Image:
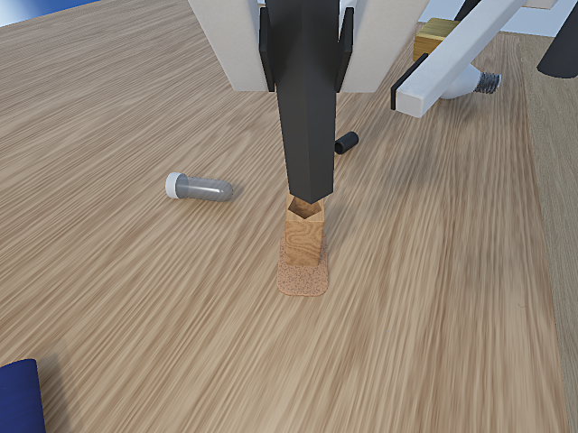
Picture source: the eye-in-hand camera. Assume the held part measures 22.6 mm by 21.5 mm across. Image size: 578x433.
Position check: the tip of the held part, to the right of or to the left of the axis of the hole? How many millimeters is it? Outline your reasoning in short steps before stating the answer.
Tip at (311, 189), hole at (304, 205)
Gap along the axis ≈ 34.3 mm
Pushed straight in, it lands at (308, 229)
Its miss has a component of 5.0 px to the right
Scale that way ≈ 1.54 px/mm
Offset = 5.0 / 1.54 = 3.2 mm
Final answer: 3.2 mm right
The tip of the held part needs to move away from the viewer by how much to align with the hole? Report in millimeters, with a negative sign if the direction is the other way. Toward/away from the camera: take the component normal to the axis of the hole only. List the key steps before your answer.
Tip at (311, 189), hole at (304, 205)
Gap along the axis ≈ 34.3 mm
Pushed straight in, it lands at (308, 229)
Its miss has a component of 23.7 px toward the viewer
Scale that way ≈ 1.16 px/mm
Offset = 23.7 / 1.16 = 20.4 mm
Final answer: 20.4
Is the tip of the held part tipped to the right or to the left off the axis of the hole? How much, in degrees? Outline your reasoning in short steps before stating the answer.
Tip at (311, 189)
50 mm back along its center line: (307, 98)
If it were straight, that would be at (317, 98)
The difference has a component of 10.5 px to the left
At about 2.53 px/mm, that's 10.5 / 2.53 = 4.2 mm
Its top leans asin(4.2 / 50) = 5° that way, so its tip points to the right
Final answer: 5° right
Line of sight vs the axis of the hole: 43°
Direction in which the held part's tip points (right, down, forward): [0.09, 0.65, 0.75]
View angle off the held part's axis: 46°
